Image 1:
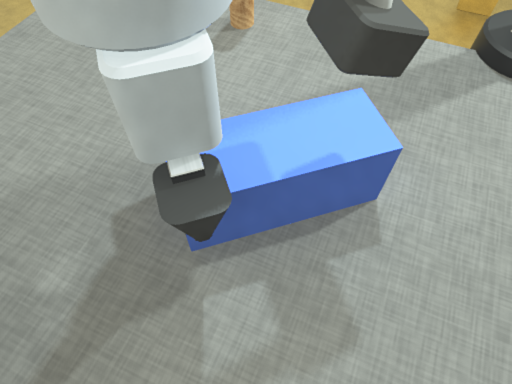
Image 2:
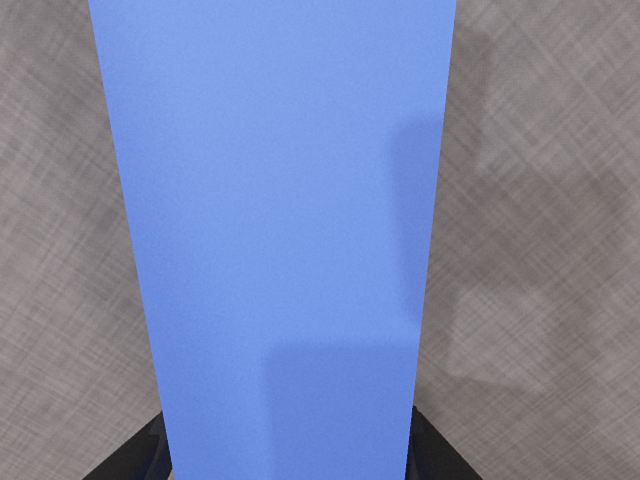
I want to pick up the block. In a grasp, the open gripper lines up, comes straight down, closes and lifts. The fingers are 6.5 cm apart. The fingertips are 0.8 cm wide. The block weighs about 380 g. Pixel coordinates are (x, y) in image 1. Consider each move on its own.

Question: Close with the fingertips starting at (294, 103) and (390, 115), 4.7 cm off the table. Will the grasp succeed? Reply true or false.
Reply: false

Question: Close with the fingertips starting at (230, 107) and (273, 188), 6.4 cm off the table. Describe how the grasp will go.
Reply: The fingers miss it, and close on air.

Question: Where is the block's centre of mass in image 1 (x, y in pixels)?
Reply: (277, 169)

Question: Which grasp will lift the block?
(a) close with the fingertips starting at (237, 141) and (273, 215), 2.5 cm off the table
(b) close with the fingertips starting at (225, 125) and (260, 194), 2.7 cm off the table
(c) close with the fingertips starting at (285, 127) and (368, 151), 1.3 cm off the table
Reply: (a)

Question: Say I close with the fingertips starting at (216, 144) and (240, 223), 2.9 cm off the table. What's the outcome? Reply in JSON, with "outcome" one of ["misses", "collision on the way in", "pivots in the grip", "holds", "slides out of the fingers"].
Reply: {"outcome": "holds"}

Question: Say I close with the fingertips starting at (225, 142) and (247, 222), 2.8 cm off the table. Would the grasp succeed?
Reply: Yes

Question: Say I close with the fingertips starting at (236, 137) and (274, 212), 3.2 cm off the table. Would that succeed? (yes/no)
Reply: yes

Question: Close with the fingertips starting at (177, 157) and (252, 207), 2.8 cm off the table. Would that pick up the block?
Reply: No.

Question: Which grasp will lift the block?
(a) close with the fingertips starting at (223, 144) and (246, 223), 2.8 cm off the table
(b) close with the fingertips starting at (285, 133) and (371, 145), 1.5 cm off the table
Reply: (a)
